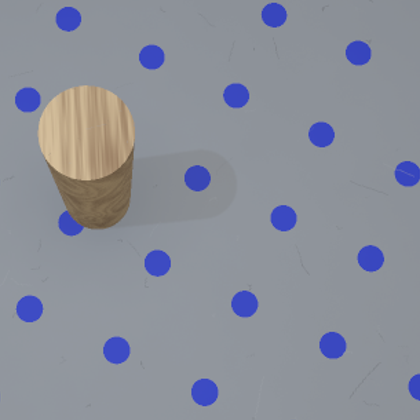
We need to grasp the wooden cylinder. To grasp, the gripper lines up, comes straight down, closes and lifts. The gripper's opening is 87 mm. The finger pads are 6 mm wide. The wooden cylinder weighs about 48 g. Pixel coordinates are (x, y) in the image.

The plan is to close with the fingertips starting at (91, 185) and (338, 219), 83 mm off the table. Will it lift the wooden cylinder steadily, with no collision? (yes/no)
no
